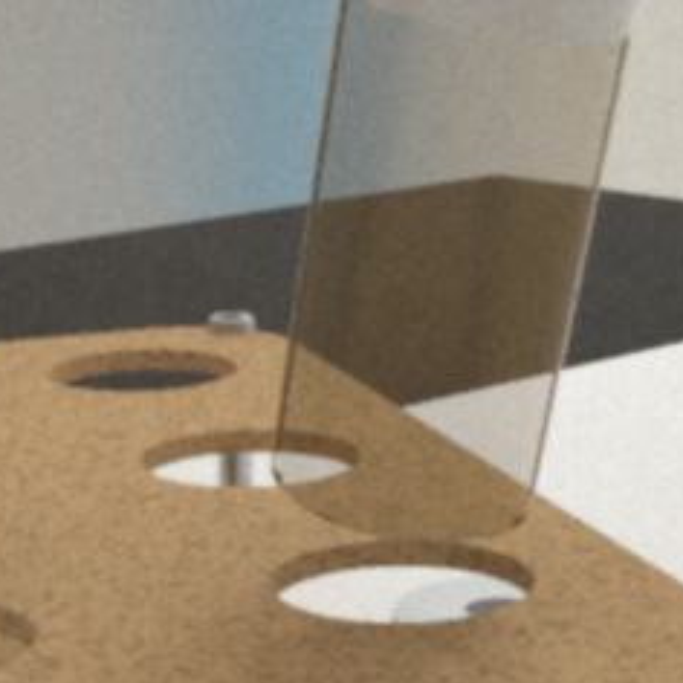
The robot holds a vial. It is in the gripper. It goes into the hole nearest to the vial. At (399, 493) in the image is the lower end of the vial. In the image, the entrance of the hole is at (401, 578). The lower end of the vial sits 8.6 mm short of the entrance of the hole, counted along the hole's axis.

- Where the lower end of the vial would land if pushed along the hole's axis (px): (399, 584)
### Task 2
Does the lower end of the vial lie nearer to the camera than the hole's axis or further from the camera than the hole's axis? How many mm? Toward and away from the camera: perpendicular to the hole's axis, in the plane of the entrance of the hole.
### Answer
2 mm nearer
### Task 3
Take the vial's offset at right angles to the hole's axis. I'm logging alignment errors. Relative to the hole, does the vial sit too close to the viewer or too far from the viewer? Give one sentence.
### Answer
It sits too close to the viewer.
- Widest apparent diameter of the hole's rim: 265 px
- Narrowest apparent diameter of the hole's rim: 83 px
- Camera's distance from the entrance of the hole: 20.7 cm
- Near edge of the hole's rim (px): (402, 622)
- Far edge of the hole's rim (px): (401, 539)
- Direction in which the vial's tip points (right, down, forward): [-0.14, 0.88, 0.46]
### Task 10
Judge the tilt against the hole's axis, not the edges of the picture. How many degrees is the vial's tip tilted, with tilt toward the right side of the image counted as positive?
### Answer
-10°
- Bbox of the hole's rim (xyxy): [270, 539, 534, 622]
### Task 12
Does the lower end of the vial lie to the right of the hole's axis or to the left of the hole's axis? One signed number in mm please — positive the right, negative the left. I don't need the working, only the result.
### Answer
0
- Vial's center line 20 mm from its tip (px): (437, 279)
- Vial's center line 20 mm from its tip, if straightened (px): (398, 270)
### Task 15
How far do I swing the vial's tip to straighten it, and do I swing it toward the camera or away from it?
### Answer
6°, toward the camera
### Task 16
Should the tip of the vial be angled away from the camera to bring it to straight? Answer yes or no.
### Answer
no
